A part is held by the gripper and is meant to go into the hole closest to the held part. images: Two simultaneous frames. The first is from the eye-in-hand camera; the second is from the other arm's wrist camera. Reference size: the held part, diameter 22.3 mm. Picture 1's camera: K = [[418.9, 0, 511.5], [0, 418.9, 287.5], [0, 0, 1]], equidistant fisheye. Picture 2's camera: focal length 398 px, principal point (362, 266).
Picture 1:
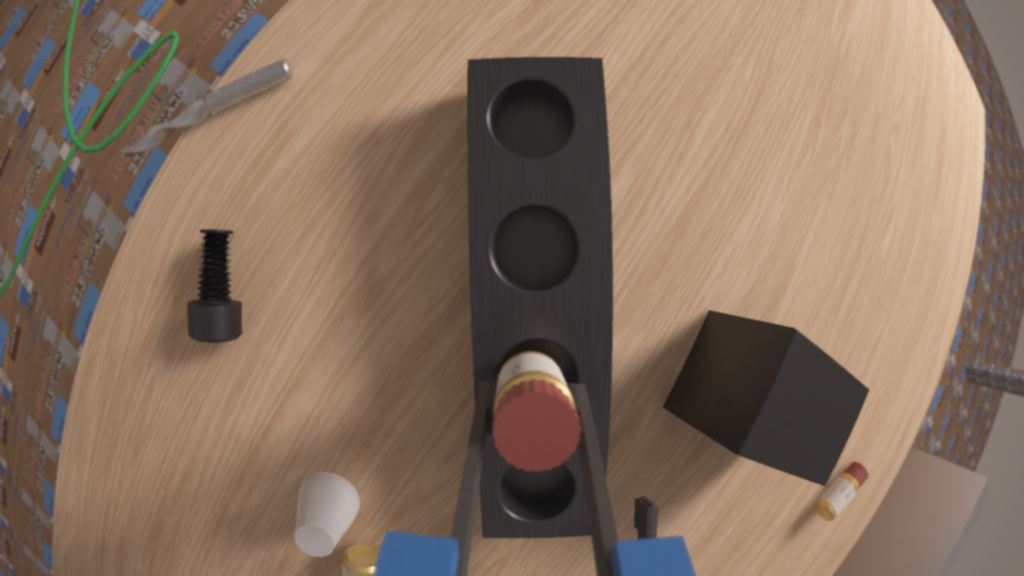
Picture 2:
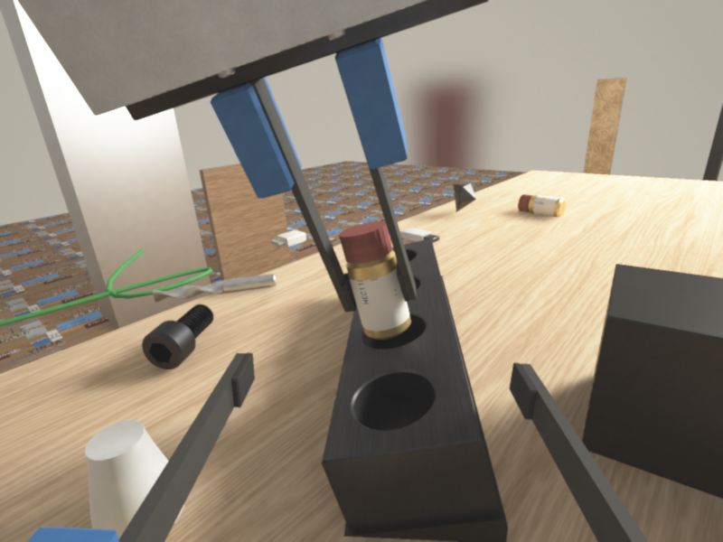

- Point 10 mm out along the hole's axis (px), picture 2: (388, 310)
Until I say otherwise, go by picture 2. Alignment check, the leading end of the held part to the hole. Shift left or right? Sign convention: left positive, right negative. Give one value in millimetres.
-2.5
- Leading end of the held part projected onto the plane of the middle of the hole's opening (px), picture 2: (388, 330)
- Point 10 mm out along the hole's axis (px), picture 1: (538, 389)
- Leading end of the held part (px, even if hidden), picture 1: (530, 381)
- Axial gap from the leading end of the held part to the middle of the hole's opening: 0.6 mm
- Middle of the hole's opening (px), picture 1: (537, 380)
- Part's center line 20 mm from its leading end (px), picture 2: (378, 290)
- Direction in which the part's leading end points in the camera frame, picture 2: [0.25, 0.92, 0.30]
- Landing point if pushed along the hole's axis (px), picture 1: (530, 380)
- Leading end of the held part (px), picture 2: (388, 329)
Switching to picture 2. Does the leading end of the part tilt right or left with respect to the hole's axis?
Left
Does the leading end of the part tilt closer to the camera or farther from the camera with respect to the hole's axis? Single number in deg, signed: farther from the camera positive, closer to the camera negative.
-2
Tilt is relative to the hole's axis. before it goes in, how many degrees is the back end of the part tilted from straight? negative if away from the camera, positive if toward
-2°
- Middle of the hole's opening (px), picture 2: (393, 329)
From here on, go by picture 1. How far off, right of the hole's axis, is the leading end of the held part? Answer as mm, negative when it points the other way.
-2.5
